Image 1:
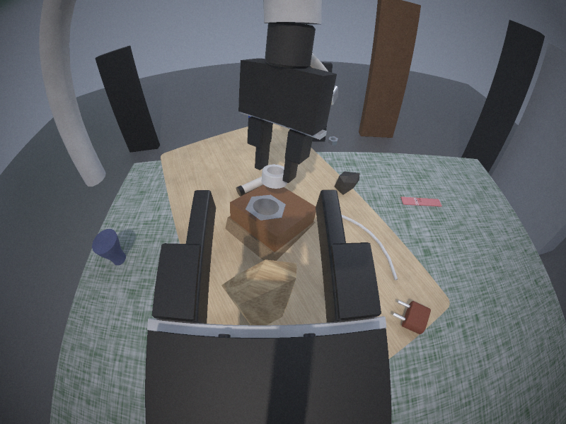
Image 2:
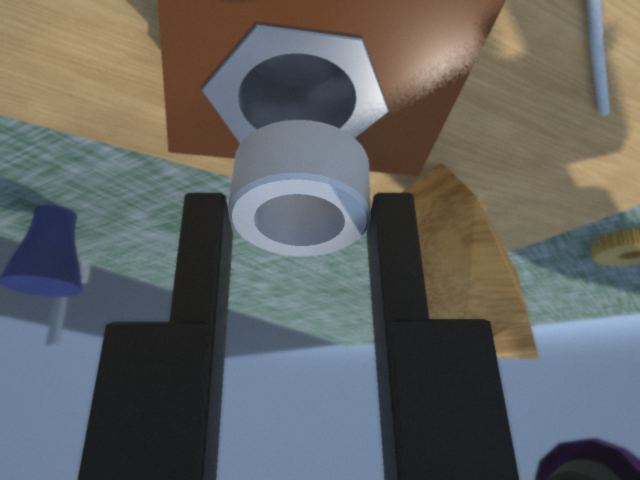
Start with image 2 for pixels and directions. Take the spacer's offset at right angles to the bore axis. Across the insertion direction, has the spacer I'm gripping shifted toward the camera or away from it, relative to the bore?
It has shifted toward the camera.
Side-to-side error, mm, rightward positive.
1.1 mm
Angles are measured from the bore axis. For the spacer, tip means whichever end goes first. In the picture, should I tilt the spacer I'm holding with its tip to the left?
Yes
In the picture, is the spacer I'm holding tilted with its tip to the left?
No
